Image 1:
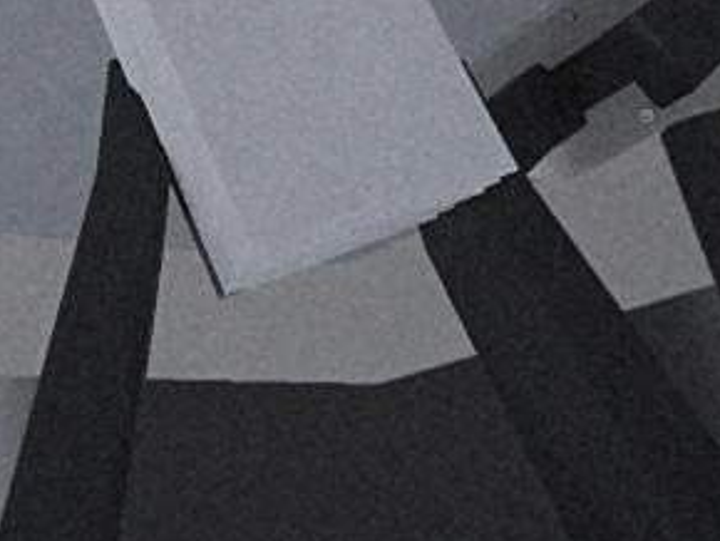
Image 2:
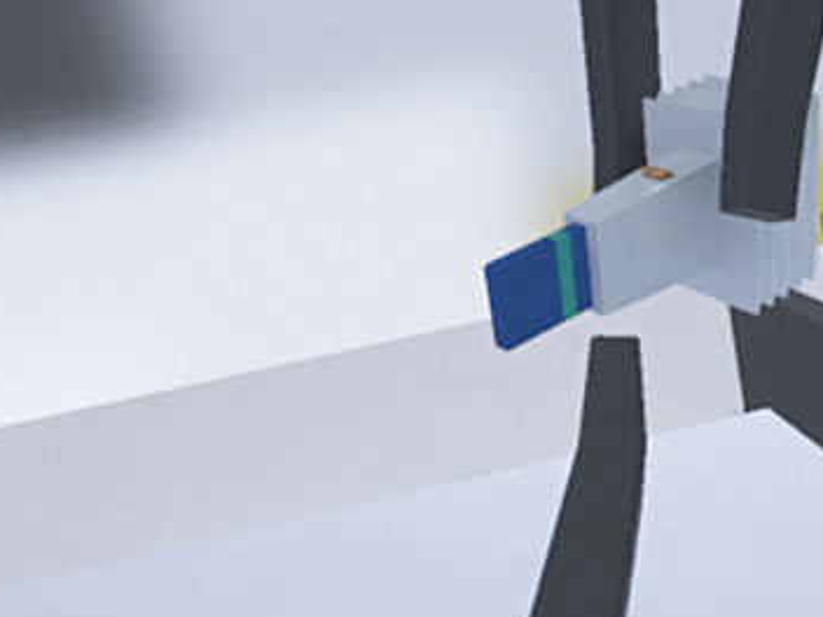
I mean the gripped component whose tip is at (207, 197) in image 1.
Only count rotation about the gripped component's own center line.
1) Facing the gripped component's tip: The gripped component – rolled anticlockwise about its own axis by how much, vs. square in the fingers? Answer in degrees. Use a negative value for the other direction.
-21.1
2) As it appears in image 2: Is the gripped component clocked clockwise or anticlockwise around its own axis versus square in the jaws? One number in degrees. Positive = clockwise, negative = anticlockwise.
21.1
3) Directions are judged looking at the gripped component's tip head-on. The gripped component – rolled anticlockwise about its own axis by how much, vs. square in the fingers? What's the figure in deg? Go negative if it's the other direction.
-21.1
